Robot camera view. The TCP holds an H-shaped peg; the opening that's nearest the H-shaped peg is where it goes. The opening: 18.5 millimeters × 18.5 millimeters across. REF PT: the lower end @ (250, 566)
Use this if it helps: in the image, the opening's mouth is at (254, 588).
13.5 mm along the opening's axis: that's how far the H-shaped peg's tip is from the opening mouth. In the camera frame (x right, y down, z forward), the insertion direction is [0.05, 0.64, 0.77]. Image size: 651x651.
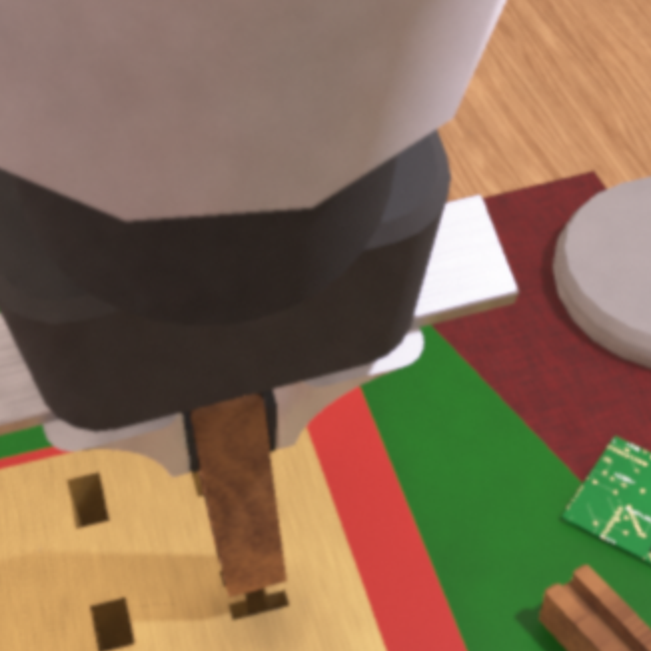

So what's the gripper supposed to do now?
It's lined up and straight, so guide it straight in.
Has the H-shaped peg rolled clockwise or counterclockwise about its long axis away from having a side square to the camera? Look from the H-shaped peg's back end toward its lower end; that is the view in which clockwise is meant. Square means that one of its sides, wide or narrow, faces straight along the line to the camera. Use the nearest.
Counterclockwise
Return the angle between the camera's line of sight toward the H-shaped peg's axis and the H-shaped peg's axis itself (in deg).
30.0°
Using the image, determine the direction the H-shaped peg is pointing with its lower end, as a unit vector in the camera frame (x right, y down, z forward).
[0.07, 0.61, 0.79]
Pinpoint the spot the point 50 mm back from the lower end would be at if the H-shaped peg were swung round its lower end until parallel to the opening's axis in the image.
(238, 470)
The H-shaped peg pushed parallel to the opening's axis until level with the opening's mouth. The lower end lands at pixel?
(253, 588)
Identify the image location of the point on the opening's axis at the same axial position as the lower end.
(251, 565)
